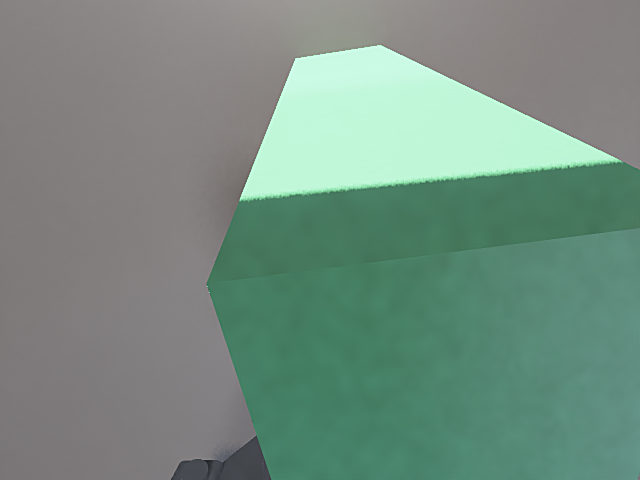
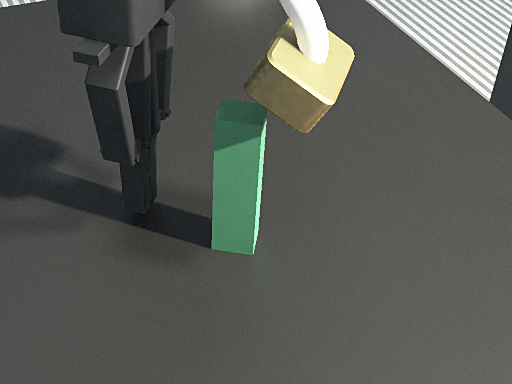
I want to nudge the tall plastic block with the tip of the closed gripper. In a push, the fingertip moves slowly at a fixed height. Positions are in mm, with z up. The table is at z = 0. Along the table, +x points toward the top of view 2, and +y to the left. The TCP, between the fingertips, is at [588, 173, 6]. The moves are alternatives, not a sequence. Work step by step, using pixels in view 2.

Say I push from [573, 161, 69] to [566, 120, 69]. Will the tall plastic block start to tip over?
Center of mass: [238, 180]
Path: [156, 127] to [238, 138]
The push is 69 mm up, and the edge of the base is 11 mm past the center of mass.
Tipping takes table friction over about 0.2, and most tables have more.
Answer: Yes.

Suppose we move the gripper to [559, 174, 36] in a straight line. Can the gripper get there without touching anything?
Path of the gripper's tip: [140, 202] to [130, 195]
Height above the table: 6 mm to 36 mm
Nothing is in the way.
Answer: Yes.
